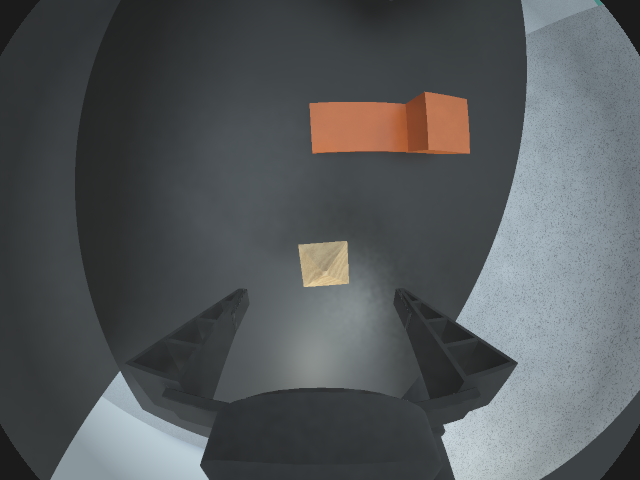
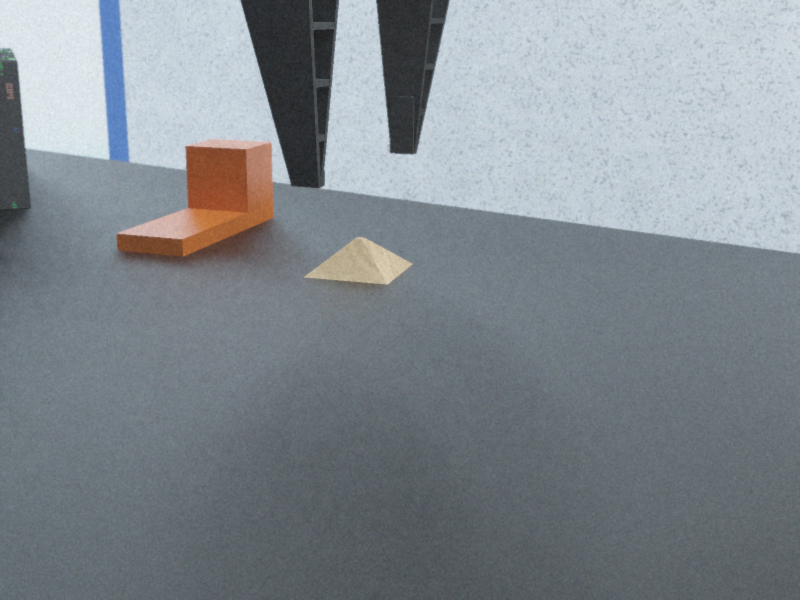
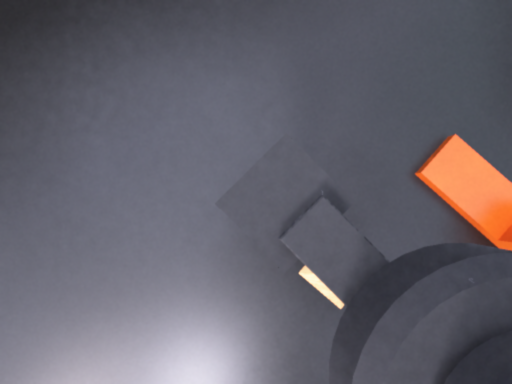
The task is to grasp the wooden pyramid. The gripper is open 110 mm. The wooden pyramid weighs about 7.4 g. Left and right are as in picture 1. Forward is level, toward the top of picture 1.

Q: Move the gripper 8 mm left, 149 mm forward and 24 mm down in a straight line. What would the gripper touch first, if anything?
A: Nothing
